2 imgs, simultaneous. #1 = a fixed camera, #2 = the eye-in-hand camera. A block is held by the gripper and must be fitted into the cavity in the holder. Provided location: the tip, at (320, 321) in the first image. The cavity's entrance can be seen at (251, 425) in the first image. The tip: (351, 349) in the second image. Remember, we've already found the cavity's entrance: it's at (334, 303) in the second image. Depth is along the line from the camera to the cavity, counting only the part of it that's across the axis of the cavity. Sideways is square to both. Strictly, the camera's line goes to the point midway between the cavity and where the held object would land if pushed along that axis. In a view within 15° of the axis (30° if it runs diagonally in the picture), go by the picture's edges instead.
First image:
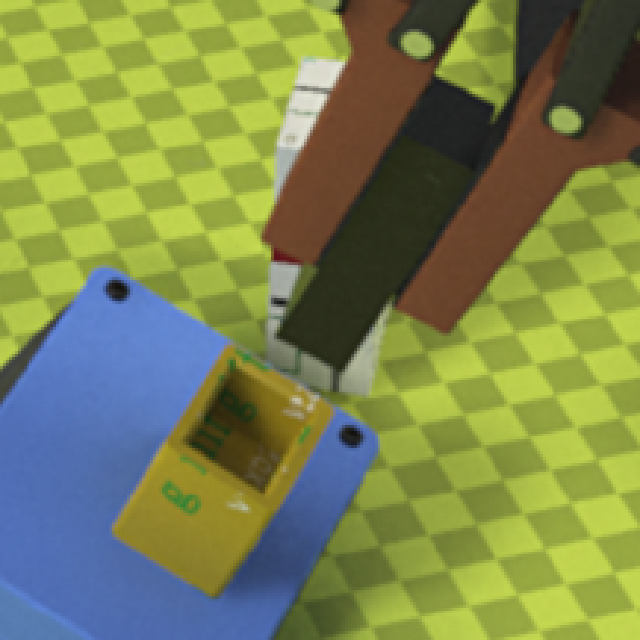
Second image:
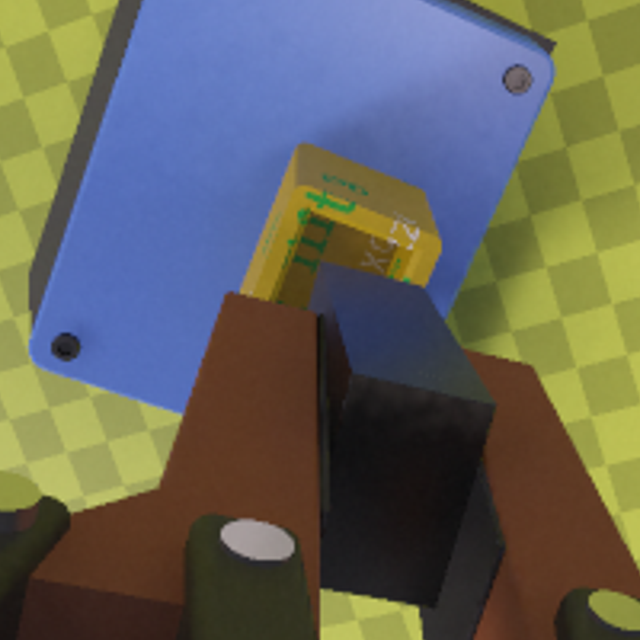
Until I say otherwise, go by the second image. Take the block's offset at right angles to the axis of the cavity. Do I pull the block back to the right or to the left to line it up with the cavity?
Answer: left

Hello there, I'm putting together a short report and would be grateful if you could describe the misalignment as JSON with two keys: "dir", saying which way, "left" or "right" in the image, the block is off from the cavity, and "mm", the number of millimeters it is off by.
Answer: {"dir": "right", "mm": 1.8}

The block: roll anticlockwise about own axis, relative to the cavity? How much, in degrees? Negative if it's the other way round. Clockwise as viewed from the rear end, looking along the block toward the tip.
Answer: 7

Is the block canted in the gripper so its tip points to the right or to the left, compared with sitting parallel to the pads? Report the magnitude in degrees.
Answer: 1° left

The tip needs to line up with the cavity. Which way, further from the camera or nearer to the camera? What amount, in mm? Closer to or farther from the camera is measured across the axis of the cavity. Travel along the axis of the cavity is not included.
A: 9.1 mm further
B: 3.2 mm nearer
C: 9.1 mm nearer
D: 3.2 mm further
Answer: D

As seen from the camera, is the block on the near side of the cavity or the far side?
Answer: near

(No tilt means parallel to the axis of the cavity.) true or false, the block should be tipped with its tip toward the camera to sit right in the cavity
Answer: true

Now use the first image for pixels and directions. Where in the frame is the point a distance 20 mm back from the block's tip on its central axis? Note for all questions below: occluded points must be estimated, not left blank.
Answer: (375, 236)

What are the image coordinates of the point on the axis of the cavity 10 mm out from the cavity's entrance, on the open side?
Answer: (274, 390)

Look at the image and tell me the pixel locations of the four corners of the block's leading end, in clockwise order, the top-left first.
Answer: (299, 270), (366, 305), (342, 374), (273, 337)

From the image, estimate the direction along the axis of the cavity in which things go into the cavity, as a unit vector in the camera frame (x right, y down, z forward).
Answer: [-0.28, 0.65, 0.71]

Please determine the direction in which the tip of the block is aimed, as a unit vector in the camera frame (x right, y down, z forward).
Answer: [-0.34, 0.71, 0.62]

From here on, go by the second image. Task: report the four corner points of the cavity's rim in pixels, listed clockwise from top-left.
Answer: (311, 213), (414, 253), (356, 388), (255, 353)

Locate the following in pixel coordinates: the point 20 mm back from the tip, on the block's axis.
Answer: (367, 400)

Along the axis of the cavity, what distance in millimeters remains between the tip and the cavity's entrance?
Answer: 25.4 mm

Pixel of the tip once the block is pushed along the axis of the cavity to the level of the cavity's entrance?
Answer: (346, 280)

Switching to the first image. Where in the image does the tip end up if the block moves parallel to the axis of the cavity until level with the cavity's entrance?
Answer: (261, 413)
